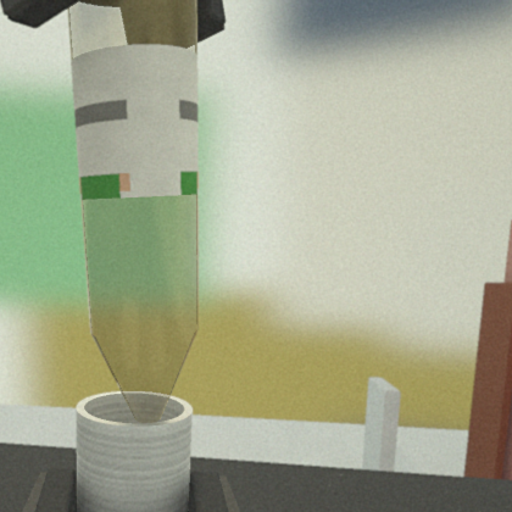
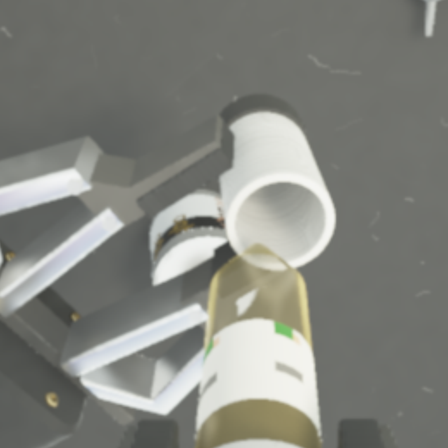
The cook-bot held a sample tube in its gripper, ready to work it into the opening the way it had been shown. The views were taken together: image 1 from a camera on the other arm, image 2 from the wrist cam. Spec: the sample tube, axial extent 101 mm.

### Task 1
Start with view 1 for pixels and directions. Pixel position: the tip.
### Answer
(147, 418)

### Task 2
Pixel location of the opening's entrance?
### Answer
(134, 406)

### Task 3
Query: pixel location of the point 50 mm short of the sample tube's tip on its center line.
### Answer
(139, 196)

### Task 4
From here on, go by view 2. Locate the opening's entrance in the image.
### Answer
(280, 223)

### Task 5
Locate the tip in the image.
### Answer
(257, 252)

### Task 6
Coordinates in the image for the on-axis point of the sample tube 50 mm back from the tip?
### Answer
(257, 364)

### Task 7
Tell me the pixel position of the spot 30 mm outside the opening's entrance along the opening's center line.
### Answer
(297, 282)

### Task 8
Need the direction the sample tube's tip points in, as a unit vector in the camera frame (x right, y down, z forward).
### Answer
[0.00, -0.55, 0.84]

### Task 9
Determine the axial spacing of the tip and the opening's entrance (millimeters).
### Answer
0 mm

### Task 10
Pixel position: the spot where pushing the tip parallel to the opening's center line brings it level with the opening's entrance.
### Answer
(257, 251)

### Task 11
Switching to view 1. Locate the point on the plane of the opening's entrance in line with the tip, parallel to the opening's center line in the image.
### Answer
(147, 419)

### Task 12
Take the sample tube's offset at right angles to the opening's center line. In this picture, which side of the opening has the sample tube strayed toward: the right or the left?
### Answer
It has strayed toward the right.

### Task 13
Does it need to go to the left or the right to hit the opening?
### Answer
left

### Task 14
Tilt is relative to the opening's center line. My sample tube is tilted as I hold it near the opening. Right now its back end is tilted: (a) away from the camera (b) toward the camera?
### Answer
b

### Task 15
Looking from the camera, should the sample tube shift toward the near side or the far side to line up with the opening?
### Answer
Far side

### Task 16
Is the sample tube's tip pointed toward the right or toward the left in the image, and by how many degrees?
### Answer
Toward the right, 3°

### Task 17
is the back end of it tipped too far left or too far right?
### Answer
left

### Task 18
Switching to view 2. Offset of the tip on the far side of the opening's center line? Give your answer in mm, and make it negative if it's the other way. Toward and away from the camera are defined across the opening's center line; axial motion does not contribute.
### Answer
7
